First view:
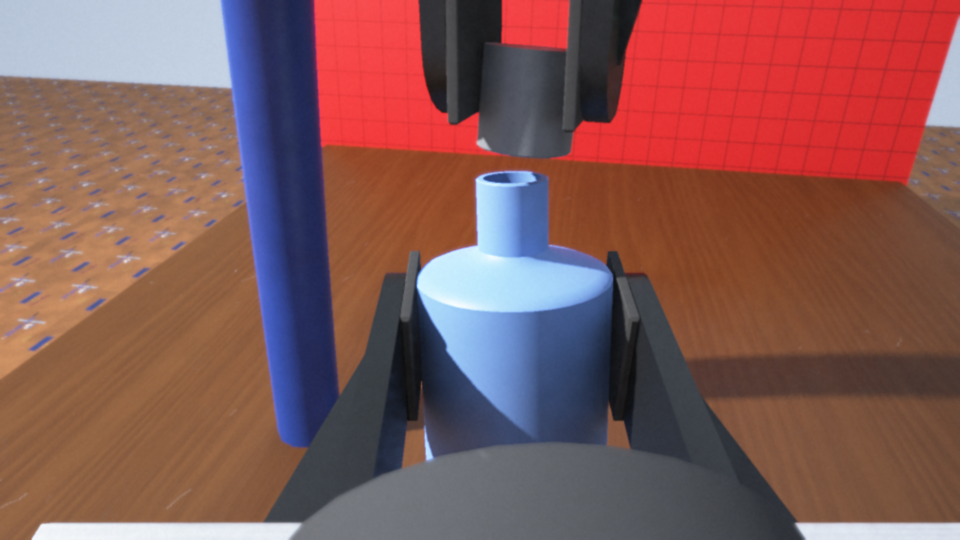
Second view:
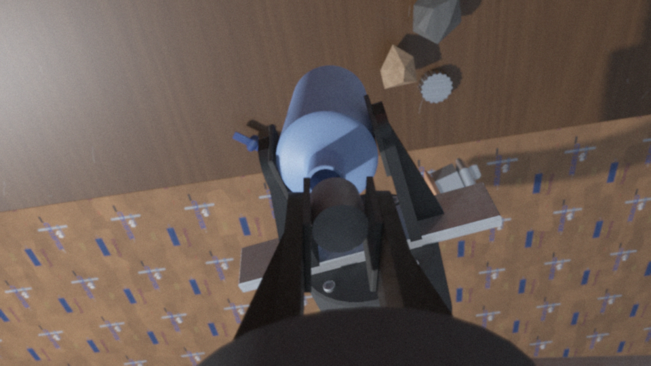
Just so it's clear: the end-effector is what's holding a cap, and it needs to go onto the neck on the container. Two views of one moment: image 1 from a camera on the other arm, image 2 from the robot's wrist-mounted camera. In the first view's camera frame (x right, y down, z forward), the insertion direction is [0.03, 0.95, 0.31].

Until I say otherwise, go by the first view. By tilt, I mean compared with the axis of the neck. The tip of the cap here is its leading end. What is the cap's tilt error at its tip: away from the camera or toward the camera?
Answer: The tip is off by 2° away from the camera.
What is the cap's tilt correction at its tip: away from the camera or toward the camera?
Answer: The tip needs 2° toward the camera.
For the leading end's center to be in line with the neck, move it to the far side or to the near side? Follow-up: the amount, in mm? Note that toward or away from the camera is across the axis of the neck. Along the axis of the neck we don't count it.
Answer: Far side, 3.1 mm
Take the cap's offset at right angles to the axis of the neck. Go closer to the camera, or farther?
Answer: Farther.
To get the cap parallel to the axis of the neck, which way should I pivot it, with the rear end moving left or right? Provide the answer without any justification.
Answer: Left
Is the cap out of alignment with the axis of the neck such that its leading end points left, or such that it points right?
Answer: Left
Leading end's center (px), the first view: [523, 148]
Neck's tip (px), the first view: [512, 177]
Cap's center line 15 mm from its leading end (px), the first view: [533, 49]
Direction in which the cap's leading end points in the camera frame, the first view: [-0.08, 0.93, 0.35]
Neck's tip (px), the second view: [325, 183]
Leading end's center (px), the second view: [334, 199]
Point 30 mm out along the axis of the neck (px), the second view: [323, 241]
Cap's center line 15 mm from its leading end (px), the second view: [340, 228]
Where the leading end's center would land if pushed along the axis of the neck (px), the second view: [334, 191]
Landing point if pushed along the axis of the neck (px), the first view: [523, 181]
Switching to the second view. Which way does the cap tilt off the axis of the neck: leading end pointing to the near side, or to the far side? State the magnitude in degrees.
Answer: 0°
